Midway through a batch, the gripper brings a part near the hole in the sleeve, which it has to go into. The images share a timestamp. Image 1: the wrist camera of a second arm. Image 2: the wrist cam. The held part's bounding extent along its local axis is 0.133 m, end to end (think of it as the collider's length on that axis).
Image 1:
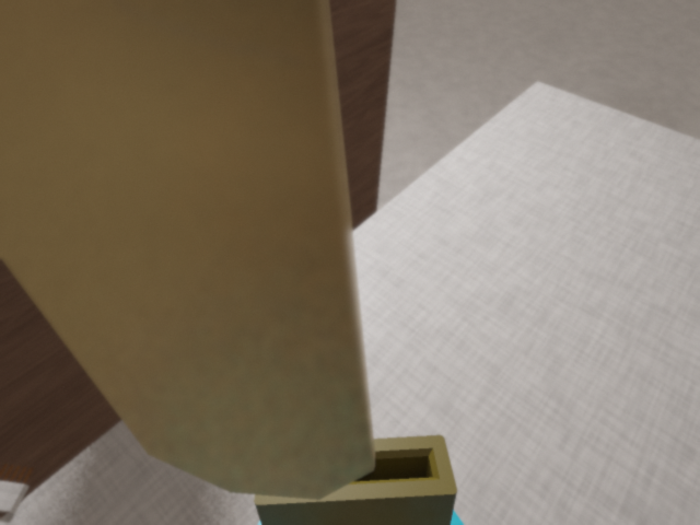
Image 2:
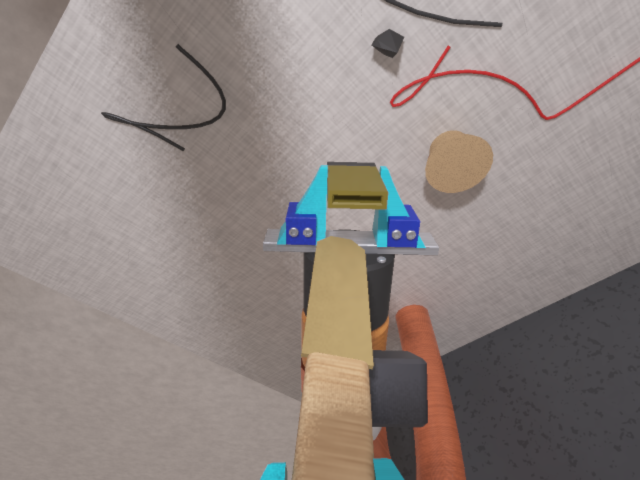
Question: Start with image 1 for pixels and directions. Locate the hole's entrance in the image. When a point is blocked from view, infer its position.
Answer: [354, 467]
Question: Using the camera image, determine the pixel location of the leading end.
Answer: [275, 492]
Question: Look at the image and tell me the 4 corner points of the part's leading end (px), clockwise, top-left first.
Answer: [233, 485], [320, 491], [319, 499], [230, 492]
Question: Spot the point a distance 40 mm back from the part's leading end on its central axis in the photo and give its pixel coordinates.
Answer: [112, 116]
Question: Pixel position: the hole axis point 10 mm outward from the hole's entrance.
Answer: [351, 428]
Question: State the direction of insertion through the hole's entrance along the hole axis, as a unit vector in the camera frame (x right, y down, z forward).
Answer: [0.05, 0.83, 0.56]
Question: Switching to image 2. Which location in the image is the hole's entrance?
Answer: [357, 200]
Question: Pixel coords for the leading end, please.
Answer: [341, 238]
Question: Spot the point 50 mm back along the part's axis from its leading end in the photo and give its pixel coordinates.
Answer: [338, 307]
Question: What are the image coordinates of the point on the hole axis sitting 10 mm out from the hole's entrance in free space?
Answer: [359, 207]
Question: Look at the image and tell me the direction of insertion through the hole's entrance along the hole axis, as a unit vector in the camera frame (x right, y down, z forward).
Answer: [0.02, -0.42, 0.91]
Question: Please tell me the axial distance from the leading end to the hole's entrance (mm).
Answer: 18 mm
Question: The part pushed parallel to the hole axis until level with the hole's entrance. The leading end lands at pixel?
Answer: [339, 222]
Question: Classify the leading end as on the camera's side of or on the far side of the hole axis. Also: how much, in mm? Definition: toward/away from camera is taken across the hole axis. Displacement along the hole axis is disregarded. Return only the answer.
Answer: far side, 11 mm
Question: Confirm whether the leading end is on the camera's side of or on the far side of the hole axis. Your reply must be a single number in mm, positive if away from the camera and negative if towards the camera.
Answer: 11
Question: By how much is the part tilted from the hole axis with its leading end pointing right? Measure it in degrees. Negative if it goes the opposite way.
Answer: 4
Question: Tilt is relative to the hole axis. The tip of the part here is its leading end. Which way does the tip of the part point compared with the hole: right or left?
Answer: Right
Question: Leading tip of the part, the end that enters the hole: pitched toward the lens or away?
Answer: Toward the lens
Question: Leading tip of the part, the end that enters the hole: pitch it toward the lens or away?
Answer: Away
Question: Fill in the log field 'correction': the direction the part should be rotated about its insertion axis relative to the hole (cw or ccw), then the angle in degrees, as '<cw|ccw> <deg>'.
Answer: ccw 9
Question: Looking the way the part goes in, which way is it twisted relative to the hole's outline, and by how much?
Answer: Clockwise, 9°
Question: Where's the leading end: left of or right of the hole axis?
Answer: left
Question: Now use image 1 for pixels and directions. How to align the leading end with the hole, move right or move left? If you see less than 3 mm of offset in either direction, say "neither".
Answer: right
